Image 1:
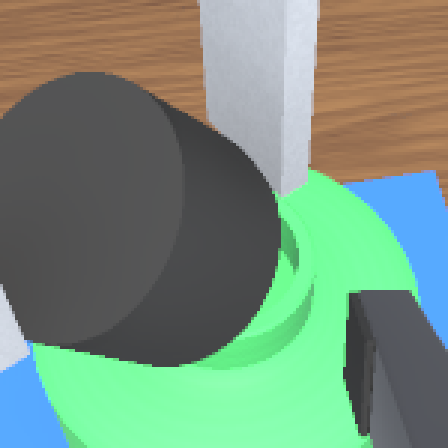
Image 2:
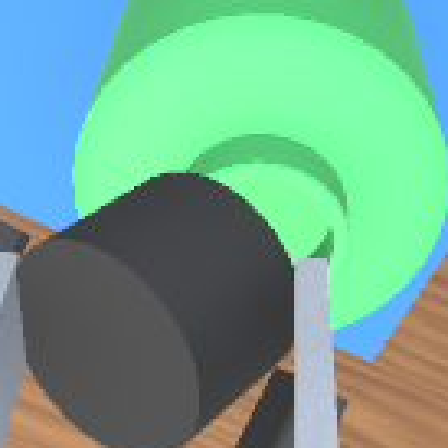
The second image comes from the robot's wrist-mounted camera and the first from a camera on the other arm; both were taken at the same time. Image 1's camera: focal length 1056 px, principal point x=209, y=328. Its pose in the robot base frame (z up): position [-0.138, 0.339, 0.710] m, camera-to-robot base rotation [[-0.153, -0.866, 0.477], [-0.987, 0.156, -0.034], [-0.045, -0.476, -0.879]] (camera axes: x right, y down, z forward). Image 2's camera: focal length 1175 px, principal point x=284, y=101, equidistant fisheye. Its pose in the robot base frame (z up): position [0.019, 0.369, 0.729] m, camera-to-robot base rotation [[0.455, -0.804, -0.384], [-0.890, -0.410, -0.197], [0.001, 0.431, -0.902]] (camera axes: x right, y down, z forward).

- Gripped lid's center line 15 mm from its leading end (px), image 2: x=136, y=326
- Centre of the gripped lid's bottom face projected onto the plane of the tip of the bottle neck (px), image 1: x=178, y=282
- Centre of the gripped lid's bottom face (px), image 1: x=174, y=248

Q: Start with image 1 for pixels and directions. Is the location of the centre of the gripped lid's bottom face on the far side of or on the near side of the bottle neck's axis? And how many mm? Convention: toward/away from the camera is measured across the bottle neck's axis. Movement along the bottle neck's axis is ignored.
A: Near side, 3.4 mm

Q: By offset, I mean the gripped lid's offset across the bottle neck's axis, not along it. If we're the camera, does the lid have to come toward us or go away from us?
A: away from us
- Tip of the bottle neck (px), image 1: x=221, y=256

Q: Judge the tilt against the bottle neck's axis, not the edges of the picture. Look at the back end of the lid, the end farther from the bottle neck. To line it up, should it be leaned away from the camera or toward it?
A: Away

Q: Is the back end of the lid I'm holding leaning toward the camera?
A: Yes.
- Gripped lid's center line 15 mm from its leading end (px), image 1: x=104, y=221

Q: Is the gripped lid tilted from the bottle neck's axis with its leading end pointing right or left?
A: Right

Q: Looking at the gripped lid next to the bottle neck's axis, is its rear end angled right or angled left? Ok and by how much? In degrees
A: Left, 29°
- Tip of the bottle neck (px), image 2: x=259, y=243

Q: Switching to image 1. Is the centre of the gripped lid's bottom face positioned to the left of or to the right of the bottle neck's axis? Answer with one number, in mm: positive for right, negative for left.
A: -6.0
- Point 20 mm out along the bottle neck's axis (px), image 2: x=257, y=328
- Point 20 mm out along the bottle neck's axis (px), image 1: x=215, y=165
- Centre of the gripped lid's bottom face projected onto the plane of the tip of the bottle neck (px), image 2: x=210, y=242
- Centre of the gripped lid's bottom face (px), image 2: x=207, y=275
